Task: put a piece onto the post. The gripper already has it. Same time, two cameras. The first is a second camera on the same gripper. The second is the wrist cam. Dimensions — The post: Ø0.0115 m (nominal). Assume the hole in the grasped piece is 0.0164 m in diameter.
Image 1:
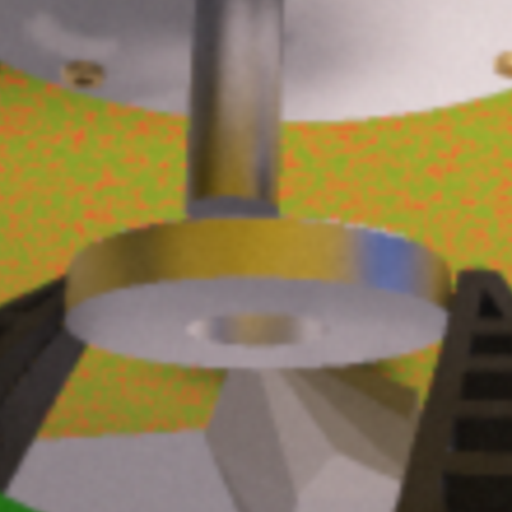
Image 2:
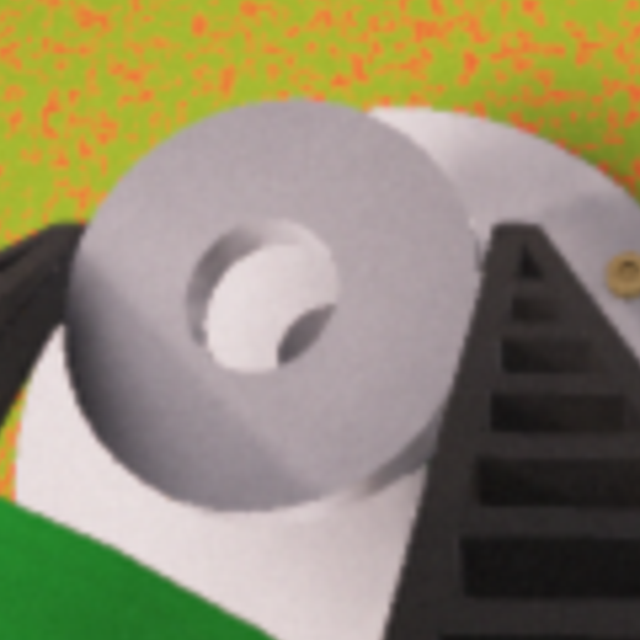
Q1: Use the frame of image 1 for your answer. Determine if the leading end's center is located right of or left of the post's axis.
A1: right
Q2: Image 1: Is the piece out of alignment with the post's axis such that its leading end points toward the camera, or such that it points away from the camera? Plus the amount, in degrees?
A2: 1° away
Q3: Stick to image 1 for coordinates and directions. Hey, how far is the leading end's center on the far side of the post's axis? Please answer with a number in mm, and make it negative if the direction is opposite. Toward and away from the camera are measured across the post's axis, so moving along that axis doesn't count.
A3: 0.3
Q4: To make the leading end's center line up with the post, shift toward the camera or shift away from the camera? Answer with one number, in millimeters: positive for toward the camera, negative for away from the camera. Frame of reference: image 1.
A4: 0.3
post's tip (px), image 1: [232, 211]
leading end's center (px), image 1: [259, 277]
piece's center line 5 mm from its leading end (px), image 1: [259, 319]
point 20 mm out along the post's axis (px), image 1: [230, 380]
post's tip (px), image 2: [326, 353]
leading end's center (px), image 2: [278, 316]
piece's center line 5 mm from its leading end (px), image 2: [264, 298]
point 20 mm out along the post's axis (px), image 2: [270, 279]
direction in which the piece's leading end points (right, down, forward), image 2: [0.08, 0.45, 0.89]
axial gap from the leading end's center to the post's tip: 7.9 mm
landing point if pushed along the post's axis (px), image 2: [300, 343]
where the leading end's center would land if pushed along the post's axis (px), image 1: [259, 213]
